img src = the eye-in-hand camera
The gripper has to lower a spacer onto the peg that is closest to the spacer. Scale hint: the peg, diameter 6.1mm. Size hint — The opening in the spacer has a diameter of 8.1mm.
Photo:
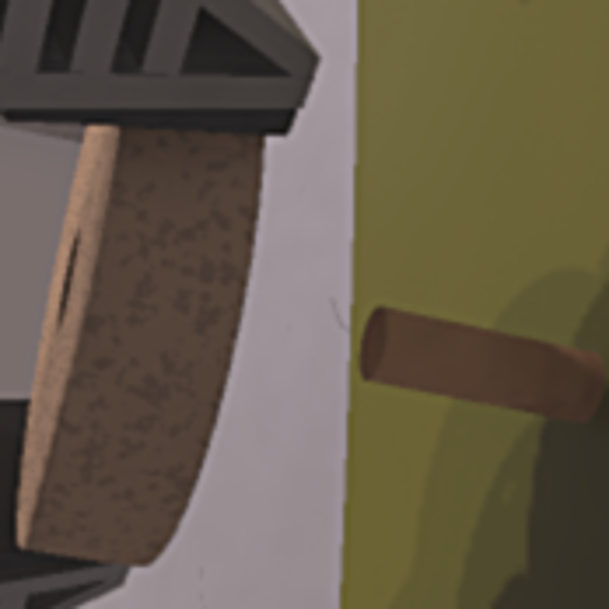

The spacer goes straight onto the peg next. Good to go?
Yes. It's lined up and straight, so guide it straight on.
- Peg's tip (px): [372, 343]
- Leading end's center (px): [187, 304]
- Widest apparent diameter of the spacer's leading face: 532 px
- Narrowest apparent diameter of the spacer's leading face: 94 px
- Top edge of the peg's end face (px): [380, 305]
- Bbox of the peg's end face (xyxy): [359, 306, 387, 380]
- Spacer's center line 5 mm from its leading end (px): [123, 291]
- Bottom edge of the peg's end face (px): [365, 380]
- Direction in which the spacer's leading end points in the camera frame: [0.96, 0.19, 0.20]
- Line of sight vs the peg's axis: 71°
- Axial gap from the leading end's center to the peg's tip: 15.3 mm
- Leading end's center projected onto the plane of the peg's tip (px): [374, 342]
